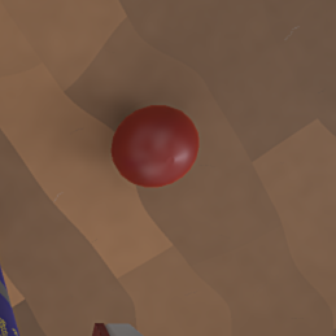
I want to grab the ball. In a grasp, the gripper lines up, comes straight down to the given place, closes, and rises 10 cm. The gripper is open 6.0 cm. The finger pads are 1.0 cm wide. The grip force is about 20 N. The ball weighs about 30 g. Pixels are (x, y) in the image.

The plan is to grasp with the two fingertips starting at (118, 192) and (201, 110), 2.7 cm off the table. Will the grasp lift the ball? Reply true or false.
true
